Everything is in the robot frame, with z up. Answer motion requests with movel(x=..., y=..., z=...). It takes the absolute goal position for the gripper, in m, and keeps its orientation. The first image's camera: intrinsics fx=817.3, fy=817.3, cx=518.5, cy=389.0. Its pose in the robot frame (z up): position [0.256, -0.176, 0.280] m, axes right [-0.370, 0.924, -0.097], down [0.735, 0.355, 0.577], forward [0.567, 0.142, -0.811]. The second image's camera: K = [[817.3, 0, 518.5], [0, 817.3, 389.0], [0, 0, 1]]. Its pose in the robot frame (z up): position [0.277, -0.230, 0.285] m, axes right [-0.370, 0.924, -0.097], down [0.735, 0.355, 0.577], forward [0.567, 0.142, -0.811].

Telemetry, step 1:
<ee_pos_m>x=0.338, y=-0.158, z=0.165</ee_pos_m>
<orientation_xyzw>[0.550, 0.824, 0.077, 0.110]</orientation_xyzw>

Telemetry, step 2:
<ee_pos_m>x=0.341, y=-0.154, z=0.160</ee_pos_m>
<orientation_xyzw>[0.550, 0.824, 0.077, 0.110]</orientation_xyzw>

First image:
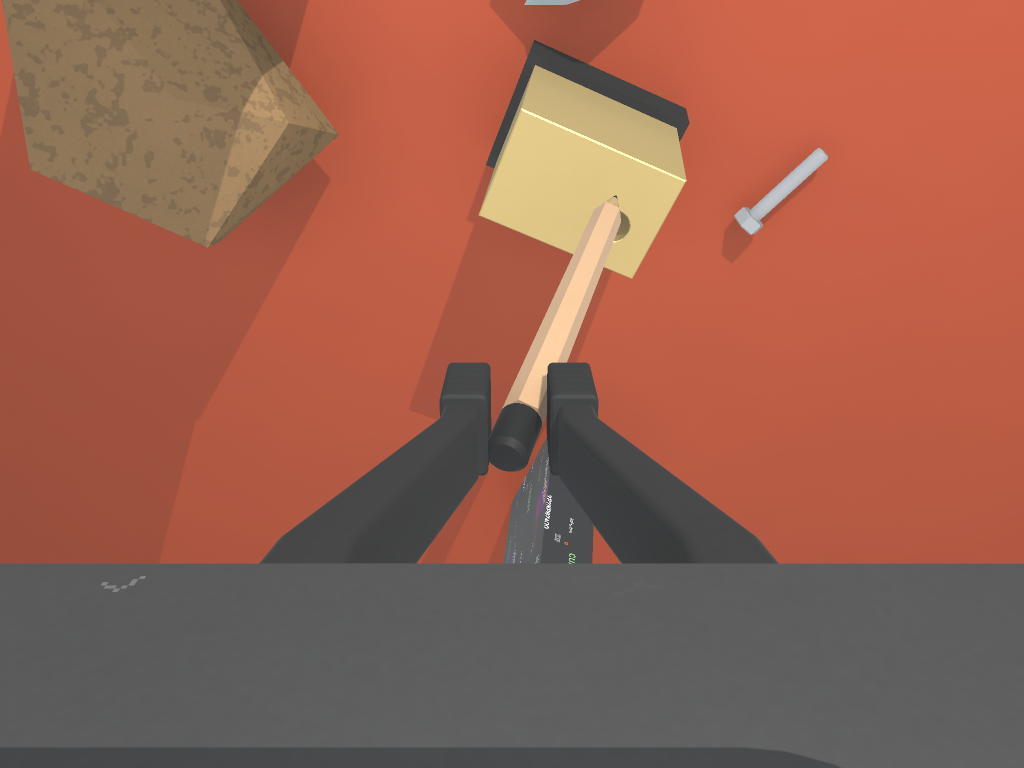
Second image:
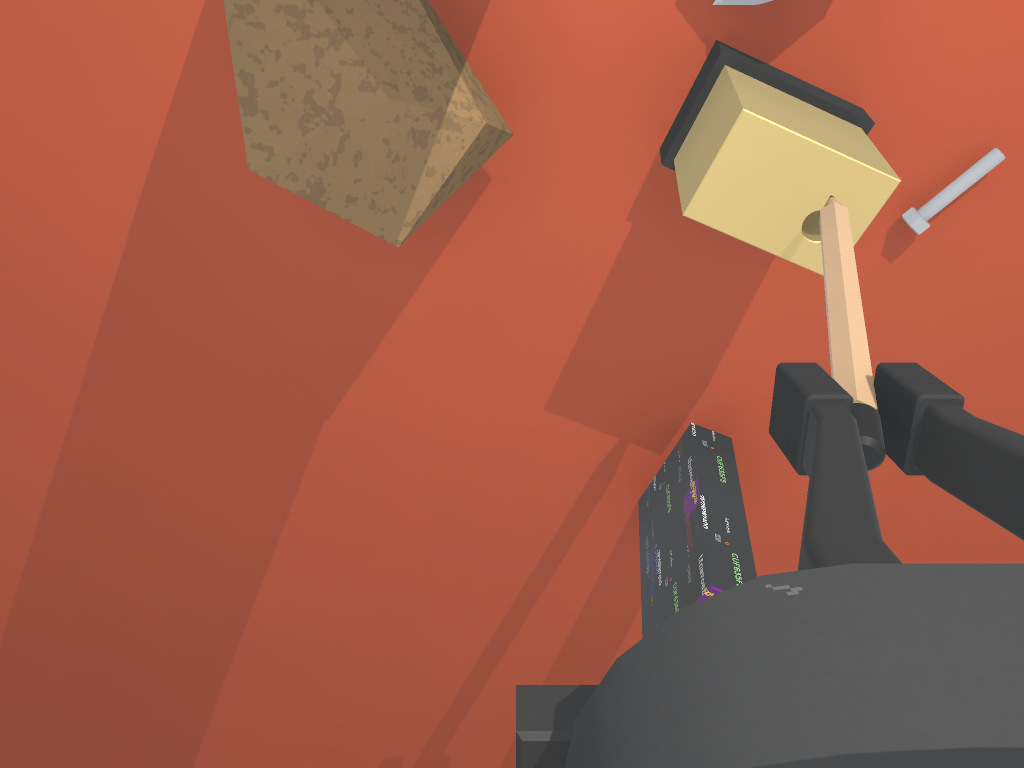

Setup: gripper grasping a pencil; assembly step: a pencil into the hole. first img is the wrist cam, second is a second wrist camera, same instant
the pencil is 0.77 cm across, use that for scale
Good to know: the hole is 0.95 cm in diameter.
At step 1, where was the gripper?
x=0.338, y=-0.158, z=0.165

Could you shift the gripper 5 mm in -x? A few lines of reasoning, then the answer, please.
Now at x=0.341, y=-0.154, z=0.160
Move by x=-0.005, y=0.000, z=0.000
x: 0.341 - 0.005 = 0.336
y: -0.154 + 0.000 = -0.154
z: 0.160 + 0.000 = 0.160
So: movel(x=0.336, y=-0.154, z=0.160)

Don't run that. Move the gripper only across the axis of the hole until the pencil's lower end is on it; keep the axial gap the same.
movel(x=0.351, y=-0.150, z=0.160)
